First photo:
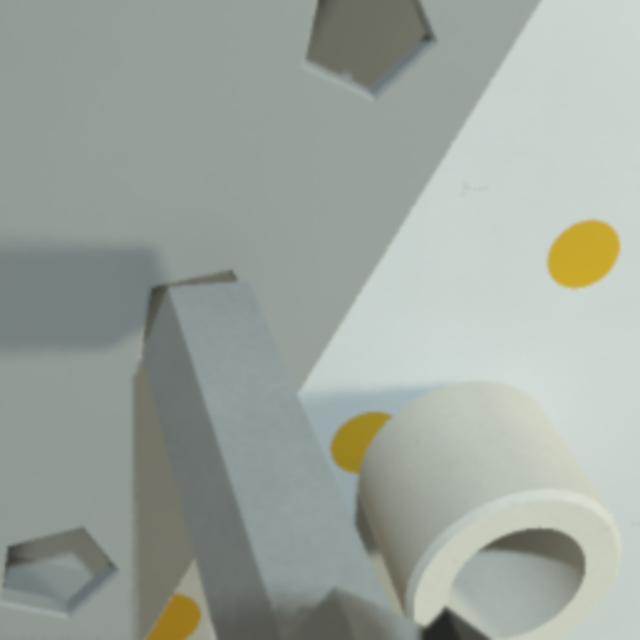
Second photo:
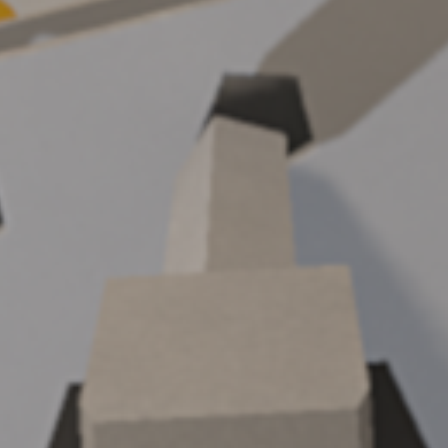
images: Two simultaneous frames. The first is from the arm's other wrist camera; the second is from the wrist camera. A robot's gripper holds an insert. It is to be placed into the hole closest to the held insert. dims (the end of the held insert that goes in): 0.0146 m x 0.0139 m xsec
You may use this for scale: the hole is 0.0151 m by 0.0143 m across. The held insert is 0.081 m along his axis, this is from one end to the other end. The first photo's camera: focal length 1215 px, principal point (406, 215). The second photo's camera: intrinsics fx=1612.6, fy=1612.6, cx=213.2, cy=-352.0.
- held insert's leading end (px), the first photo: (206, 331)
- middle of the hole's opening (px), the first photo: (199, 325)
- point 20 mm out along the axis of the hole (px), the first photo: (226, 426)
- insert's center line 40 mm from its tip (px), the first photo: (292, 574)
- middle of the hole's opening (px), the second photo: (259, 125)
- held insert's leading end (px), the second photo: (237, 173)
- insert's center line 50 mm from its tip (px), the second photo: (234, 355)
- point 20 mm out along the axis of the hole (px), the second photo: (267, 181)
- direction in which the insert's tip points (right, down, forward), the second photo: [0.02, -0.01, 1.00]
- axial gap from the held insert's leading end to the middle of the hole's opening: 8 mm
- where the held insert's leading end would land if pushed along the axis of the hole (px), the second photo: (234, 151)
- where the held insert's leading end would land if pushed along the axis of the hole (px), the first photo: (196, 293)
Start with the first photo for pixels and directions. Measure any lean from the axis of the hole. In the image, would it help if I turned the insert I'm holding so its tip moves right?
Yes
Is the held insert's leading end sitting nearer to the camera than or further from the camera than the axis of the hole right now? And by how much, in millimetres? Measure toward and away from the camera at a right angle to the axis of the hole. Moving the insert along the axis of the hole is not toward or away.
nearer, 5 mm
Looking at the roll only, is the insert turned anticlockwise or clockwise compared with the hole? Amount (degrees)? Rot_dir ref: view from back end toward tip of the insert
clockwise, 11 degrees
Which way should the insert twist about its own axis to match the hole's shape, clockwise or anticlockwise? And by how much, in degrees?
anticlockwise, 11 degrees
